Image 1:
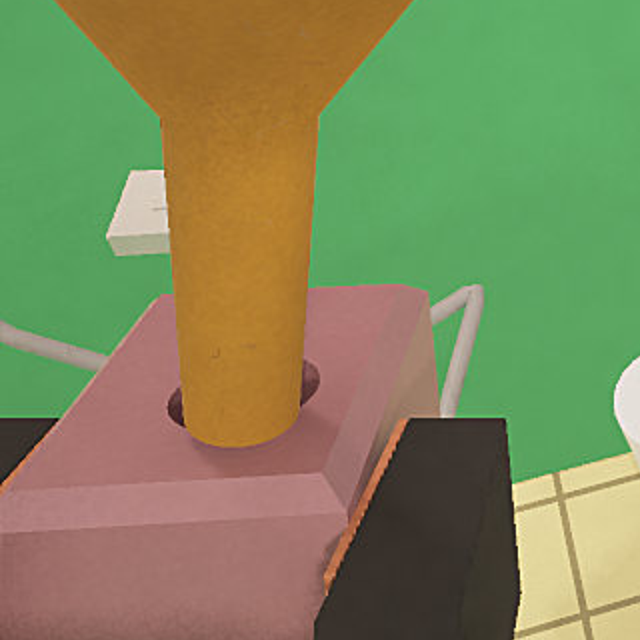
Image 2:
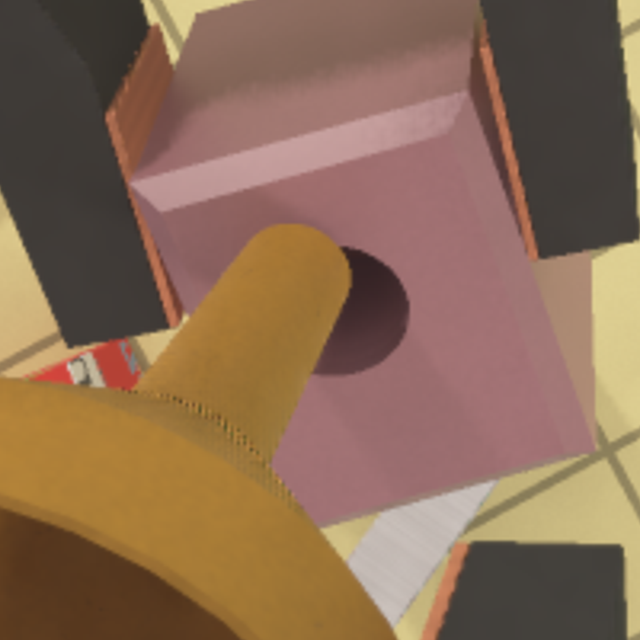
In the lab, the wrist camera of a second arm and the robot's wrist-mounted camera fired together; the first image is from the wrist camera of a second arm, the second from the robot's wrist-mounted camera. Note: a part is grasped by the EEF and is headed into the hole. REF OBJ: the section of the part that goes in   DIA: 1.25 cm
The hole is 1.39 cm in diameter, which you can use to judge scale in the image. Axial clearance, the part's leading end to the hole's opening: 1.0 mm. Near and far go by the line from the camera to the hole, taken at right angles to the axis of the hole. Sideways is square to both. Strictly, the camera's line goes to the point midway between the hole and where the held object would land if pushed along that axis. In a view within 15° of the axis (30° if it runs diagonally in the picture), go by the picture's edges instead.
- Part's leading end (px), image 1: (242, 412)
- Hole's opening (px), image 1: (245, 391)
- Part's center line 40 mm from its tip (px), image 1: (240, 14)
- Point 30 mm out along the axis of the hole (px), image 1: (201, 101)
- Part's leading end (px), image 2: (295, 273)
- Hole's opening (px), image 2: (332, 311)
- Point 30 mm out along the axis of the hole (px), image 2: (295, 512)
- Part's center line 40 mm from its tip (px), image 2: (136, 532)
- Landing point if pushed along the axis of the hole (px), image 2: (296, 267)
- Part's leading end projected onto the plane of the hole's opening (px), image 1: (244, 421)
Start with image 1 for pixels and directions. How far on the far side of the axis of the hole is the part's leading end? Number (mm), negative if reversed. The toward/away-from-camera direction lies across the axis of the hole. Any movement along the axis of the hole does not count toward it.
-5.5
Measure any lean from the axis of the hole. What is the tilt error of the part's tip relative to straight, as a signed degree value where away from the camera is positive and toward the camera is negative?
+7.8°
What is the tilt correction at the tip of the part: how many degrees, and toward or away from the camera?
7.8° toward the camera
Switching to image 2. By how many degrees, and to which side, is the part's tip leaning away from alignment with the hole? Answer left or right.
9.9 degrees, right
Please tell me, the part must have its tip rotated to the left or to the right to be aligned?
To the left.
